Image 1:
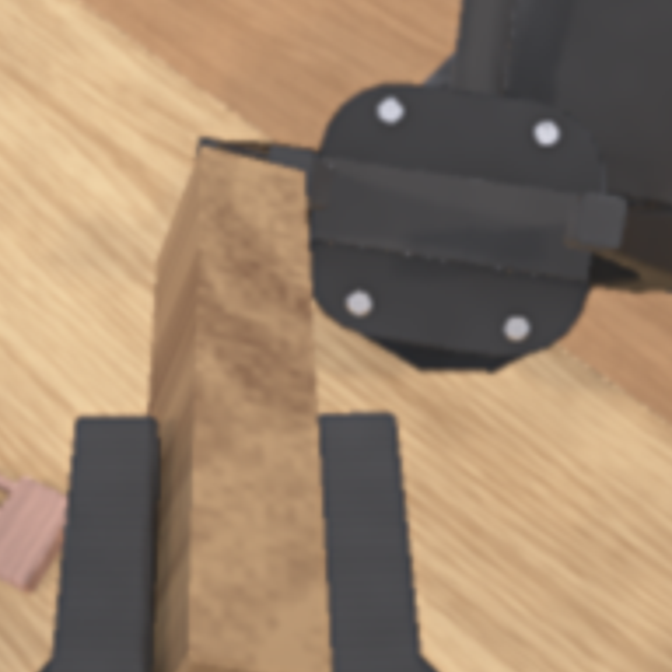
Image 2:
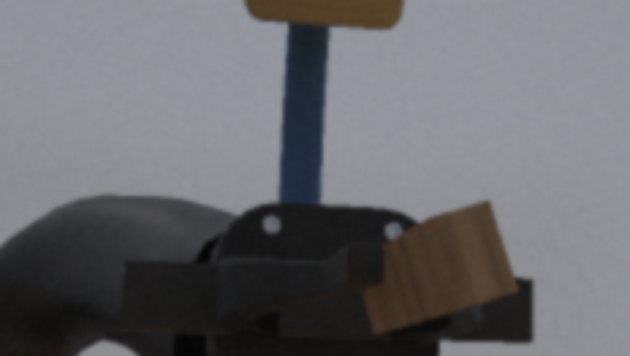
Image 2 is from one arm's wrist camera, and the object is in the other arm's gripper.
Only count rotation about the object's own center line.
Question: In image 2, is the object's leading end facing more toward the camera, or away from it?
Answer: toward
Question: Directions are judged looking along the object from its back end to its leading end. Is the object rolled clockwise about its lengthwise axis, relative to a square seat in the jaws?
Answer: yes
